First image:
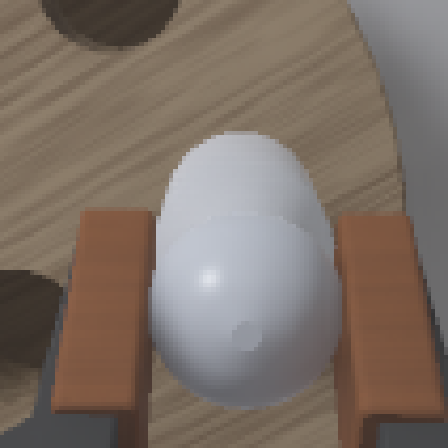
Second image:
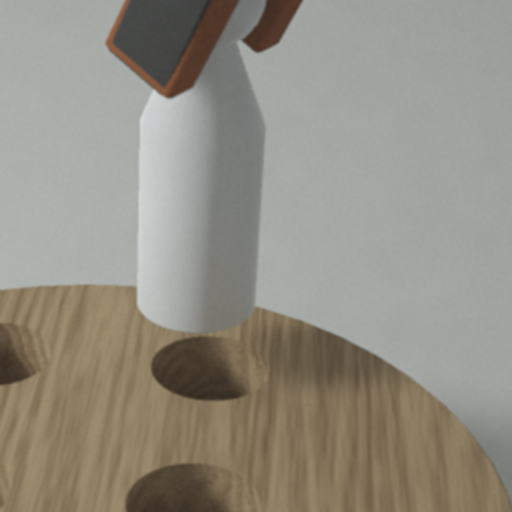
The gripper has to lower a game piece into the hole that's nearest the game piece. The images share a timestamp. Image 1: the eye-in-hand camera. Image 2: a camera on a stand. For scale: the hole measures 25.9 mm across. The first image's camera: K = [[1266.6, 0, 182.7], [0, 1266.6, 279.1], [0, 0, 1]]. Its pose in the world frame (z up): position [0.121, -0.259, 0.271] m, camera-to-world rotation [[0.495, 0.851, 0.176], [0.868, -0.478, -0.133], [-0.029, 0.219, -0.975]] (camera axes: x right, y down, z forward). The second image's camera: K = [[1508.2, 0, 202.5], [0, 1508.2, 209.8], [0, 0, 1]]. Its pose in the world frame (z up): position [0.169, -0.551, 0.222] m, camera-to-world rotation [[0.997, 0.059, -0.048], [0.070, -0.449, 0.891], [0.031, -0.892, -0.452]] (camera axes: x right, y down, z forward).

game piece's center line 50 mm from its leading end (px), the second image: (204,86)
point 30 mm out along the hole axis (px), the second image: (215,245)
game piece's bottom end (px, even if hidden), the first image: (240,206)
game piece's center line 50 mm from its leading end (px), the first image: (243,272)
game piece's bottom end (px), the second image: (196,303)
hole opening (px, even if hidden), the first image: (242,213)
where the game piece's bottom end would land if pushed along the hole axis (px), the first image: (239,193)
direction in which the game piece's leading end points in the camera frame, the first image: [0.04, -0.23, 0.97]
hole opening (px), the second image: (210,367)
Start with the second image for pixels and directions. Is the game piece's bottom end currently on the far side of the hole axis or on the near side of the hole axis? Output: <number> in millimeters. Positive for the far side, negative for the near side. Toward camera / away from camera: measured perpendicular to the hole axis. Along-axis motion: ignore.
+1
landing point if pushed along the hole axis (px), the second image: (194,363)
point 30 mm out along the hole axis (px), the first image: (245,245)
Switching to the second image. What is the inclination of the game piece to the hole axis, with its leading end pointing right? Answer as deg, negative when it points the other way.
0
